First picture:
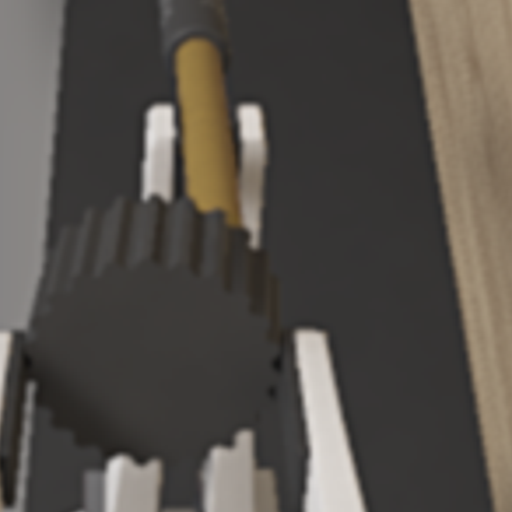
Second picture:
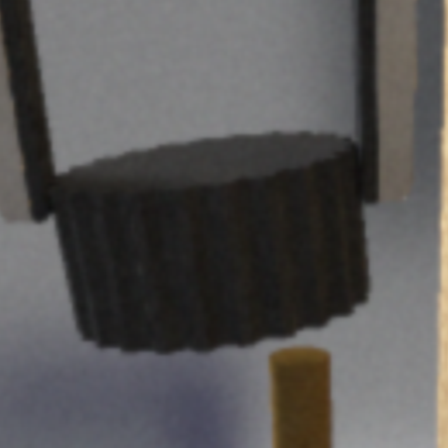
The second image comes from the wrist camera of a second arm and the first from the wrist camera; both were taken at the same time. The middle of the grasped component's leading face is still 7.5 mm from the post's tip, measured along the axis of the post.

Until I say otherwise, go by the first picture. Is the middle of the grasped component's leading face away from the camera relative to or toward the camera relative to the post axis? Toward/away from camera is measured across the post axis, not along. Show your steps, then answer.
The first picture: leading end at (159, 300), post at (218, 233)
The second picture: leading end at (224, 308), post at (299, 355)
Let g be the gap along the axis, d the offset away from the first picture's camera, and s the offset to the right in the first picture
s ≈ -8.9 mm
In the first picture it looks 8.0 mm out along the axis: 0.52 g + 0.85 d + 0.04 s = 8.0
In the second picture it looks 5.4 mm out along the axis: 0.96 g - 0.29 d + 0.03 s = 5.4
Solving: g = 7.5 mm, d = 5.2 mm
Answer: Away
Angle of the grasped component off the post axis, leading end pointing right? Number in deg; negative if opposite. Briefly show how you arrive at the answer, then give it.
Leading end at (159, 300)
10 mm back along its center line: (154, 342)
If it were straight, that would be at (161, 342)
The difference has a component of 6.6 px left
At about 7.61 px/mm, that's 6.6 / 7.61 = 0.9 mm
Its rear end leans asin(0.9 / 10) = 5° that way, so its leading end points right
Answer: 5
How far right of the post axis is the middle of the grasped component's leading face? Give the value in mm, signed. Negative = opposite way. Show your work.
Leading end at (159, 300), post at (218, 233)
Gap along the axis ≈ 7.5 mm
Pushed straight on, it lands at (157, 270)
Its miss has a component of 63.6 px left
Scale that way ≈ 7.12 px/mm
Offset = 63.6 / 7.12 = 8.9 mm
Answer: -8.9
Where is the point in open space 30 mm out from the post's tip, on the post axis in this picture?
(234, 361)
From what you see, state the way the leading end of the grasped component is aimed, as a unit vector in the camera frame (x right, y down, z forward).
[0.06, -0.63, 0.78]
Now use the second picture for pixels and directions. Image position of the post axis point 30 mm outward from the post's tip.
(290, 85)
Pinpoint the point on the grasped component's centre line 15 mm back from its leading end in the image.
(203, 169)
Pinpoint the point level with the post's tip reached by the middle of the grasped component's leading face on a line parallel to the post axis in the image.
(228, 373)
